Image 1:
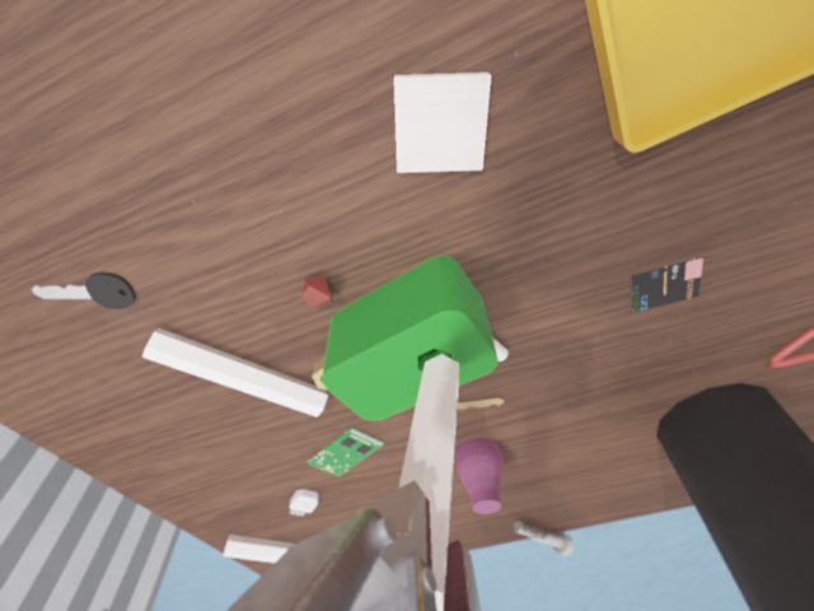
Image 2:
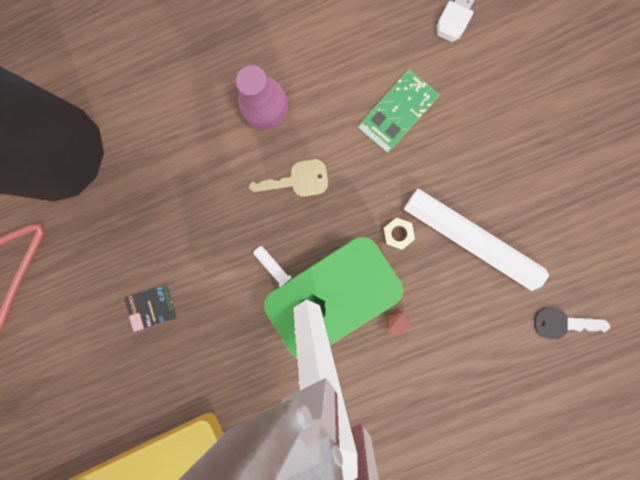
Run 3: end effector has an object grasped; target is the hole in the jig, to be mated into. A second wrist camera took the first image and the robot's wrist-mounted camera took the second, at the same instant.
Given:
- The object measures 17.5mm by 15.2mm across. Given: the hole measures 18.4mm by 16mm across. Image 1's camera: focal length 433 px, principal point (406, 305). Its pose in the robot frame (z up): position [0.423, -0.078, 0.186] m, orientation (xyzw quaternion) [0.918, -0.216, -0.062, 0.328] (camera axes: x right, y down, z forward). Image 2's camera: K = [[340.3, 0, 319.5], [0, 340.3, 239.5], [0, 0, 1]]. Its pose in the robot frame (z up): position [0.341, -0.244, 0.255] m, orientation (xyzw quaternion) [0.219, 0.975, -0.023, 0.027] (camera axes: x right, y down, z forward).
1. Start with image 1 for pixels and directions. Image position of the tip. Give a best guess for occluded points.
(442, 371)

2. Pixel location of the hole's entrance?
(434, 362)

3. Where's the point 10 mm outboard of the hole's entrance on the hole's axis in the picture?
(436, 378)

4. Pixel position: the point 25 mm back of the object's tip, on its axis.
(437, 403)

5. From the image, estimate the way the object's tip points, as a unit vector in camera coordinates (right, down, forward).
[0.15, -0.39, 0.91]

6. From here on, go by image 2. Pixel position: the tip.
(307, 313)

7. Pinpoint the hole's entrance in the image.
(312, 308)

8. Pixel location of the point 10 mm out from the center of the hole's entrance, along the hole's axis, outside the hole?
(311, 311)

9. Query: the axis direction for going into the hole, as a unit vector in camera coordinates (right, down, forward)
[0.06, 0.03, 1.00]

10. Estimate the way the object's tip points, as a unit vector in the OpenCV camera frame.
[-0.11, -0.24, 0.96]

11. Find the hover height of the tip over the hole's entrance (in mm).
7.4

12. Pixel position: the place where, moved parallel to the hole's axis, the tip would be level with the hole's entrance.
(308, 311)

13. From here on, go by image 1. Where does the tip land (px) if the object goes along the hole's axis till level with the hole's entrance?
(440, 359)

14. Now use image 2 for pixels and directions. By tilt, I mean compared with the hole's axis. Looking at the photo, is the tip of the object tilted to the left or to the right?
To the left.

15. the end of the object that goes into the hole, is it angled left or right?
left

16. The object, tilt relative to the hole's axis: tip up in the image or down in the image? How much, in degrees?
15.7° up

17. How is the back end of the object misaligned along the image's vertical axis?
Tilted down

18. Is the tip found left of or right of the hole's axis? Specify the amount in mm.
2.9 mm left

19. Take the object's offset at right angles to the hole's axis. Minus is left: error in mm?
-2.9 mm

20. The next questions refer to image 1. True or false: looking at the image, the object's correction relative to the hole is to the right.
False
